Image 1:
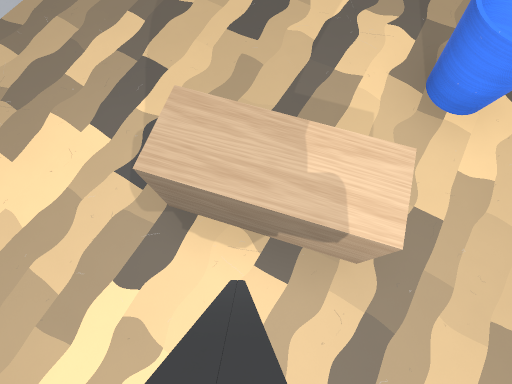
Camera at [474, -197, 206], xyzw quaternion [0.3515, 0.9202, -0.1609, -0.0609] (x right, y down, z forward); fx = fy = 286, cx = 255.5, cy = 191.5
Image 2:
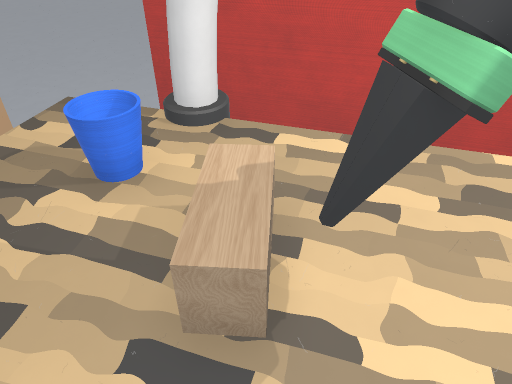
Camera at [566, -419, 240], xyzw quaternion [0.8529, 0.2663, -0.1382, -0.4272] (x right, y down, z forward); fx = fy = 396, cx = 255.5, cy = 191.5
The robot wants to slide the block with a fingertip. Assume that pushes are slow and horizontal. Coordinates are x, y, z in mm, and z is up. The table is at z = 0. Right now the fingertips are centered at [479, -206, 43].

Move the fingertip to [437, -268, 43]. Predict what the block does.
It slides, and turns clockwise by about 25° (seen from above).

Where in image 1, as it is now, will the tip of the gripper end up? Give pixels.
[224, 163]

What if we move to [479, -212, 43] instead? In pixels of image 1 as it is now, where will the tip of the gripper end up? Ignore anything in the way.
[230, 279]

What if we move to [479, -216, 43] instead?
[225, 273]
